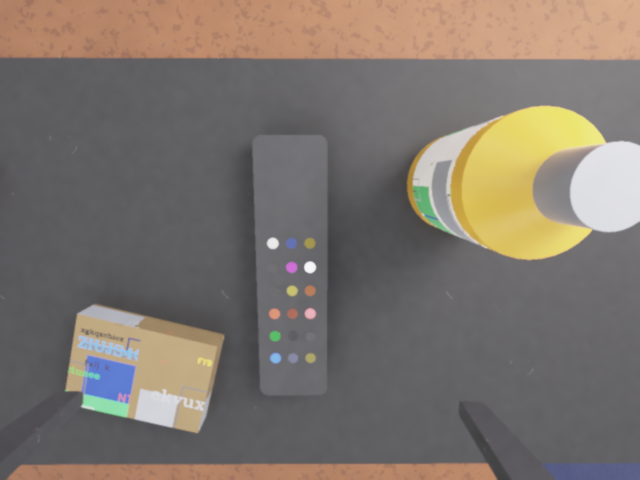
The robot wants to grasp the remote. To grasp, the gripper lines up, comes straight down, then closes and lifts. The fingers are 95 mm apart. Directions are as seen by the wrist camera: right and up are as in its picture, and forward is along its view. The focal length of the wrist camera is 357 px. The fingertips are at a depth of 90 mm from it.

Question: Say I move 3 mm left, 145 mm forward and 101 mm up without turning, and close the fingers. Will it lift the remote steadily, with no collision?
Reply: Yes.

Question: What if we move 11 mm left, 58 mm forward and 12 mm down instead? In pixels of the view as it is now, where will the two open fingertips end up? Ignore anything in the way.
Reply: (148, 364) and (377, 370)
